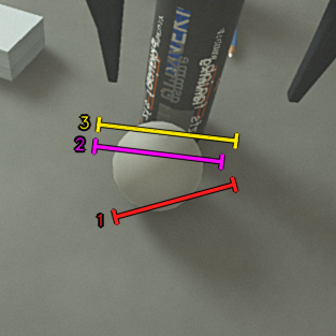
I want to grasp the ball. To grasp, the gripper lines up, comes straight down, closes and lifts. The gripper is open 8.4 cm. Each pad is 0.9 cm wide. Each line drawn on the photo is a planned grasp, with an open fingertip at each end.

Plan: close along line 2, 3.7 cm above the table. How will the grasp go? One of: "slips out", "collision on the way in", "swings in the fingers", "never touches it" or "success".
success
